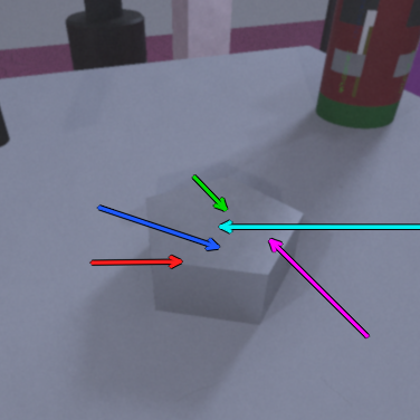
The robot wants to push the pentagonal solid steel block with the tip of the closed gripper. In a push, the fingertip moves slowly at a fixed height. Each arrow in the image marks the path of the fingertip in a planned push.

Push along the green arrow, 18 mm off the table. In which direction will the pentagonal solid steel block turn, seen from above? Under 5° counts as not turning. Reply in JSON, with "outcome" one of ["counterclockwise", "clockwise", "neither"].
{"outcome": "clockwise"}
